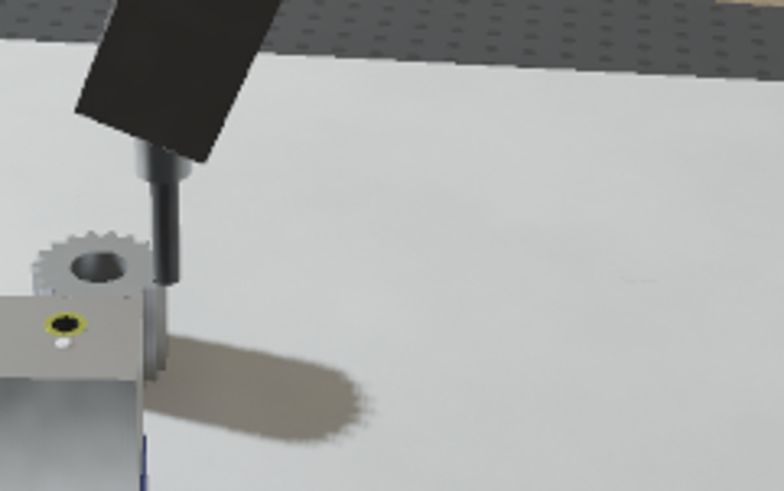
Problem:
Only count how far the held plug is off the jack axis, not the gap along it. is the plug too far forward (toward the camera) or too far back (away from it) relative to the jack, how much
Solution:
too far forward, 2.0 mm

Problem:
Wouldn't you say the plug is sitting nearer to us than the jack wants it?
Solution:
Yes

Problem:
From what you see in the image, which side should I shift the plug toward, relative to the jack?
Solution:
The left

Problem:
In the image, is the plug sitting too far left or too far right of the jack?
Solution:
Right
